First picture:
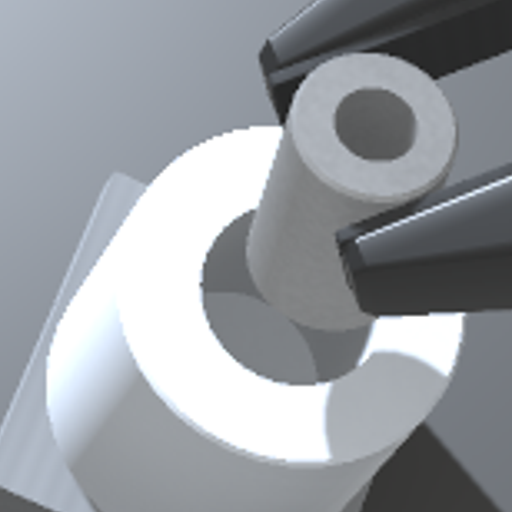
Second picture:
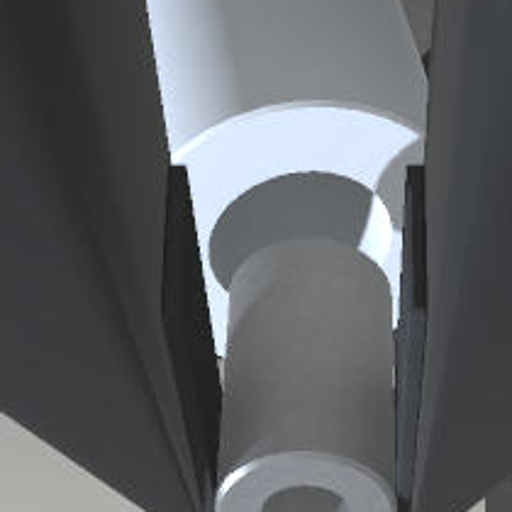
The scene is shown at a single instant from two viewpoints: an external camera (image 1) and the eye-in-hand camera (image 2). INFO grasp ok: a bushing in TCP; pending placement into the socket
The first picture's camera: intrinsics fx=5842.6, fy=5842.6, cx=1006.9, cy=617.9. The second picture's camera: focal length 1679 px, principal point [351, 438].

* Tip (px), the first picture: [327, 257]
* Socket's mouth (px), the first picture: [294, 294]
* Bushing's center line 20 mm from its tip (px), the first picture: [370, 139]
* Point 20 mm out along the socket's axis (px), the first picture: [354, 218]
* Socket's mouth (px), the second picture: [300, 244]
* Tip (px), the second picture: [310, 298]
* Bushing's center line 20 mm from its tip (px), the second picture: [306, 488]
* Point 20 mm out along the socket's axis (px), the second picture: [341, 414]
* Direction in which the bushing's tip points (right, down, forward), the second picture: [0.00, -0.76, 0.65]
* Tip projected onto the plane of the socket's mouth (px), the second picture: [295, 235]
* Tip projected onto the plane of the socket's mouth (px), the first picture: [305, 286]
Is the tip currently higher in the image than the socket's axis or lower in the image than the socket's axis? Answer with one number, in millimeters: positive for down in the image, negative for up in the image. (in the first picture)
-1
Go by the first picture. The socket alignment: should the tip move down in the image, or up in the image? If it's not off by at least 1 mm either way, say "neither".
neither
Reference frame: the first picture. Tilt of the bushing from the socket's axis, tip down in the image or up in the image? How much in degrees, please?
Down, 9 degrees
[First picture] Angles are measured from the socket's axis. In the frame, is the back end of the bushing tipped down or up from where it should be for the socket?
up
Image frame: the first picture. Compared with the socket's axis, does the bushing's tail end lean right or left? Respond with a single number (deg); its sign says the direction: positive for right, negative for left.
-4
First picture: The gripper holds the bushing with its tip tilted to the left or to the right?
The tip is tilted to the right.
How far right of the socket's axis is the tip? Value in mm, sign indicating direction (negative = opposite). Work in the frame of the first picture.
1
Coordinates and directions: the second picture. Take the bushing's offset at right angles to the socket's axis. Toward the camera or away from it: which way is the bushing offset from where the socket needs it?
Toward
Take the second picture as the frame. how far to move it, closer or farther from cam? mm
farther, 1 mm
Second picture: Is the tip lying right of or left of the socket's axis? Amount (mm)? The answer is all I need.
0 mm
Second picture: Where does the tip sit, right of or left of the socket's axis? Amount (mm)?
0 mm
